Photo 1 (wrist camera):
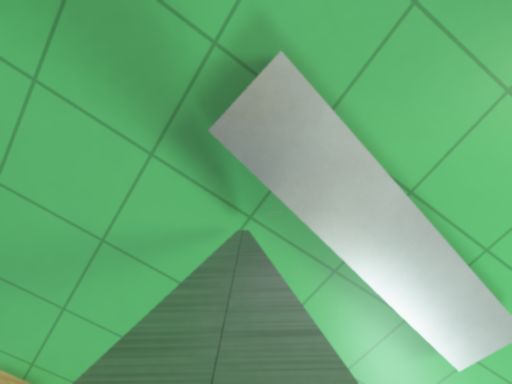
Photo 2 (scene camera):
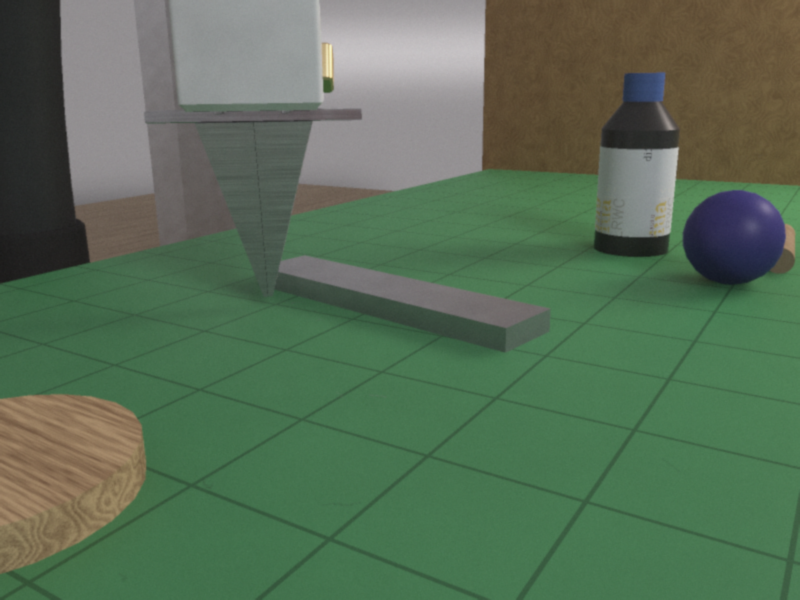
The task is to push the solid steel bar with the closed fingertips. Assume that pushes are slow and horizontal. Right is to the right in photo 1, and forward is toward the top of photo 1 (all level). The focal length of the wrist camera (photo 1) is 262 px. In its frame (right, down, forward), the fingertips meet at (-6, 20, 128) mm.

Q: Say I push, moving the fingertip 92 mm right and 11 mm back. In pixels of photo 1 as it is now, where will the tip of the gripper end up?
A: (428, 253)

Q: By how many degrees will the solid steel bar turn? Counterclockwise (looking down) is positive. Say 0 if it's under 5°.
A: 0

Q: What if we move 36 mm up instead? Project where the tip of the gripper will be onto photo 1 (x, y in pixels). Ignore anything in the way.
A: (237, 282)
